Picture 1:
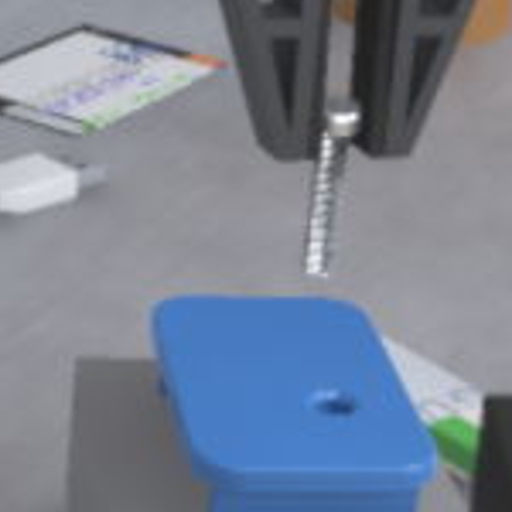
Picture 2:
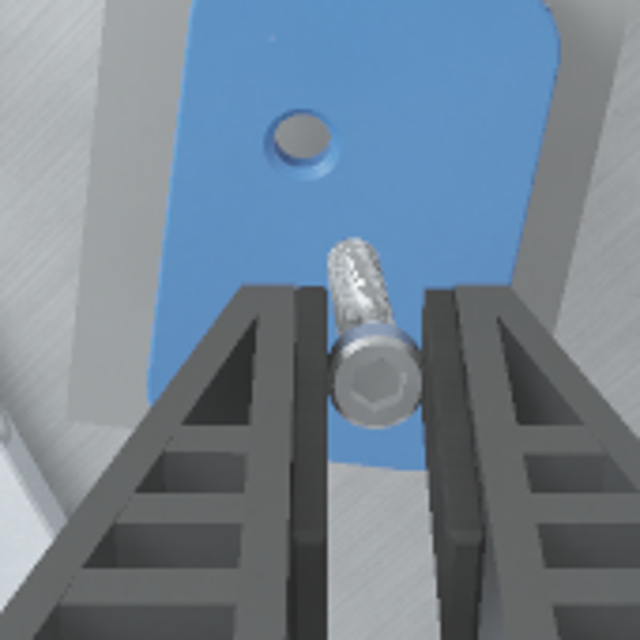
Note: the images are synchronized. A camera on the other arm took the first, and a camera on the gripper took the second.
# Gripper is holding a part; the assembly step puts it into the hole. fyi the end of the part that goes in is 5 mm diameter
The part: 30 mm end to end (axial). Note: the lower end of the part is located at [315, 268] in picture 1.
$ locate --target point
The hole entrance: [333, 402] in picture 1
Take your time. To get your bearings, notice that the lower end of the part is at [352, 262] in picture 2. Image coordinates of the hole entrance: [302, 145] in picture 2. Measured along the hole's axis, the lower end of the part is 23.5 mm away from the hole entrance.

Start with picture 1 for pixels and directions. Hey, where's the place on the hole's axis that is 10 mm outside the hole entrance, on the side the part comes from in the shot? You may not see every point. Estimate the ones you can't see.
[340, 348]
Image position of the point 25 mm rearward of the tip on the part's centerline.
[333, 131]
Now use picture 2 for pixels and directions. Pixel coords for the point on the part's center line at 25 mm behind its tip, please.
[373, 362]
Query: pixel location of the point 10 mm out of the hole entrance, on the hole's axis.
[301, 182]
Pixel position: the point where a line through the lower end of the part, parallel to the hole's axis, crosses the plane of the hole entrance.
[348, 164]
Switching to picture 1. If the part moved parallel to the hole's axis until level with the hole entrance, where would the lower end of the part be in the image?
[300, 398]
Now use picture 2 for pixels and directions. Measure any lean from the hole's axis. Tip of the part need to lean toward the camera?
Yes
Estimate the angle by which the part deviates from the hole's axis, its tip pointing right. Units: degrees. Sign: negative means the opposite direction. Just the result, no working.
-3
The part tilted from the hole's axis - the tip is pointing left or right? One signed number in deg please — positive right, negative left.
-3
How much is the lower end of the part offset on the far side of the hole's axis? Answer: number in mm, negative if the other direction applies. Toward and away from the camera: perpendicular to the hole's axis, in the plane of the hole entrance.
2.2
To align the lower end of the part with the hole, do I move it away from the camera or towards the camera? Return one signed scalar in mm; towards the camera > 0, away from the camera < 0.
2.2
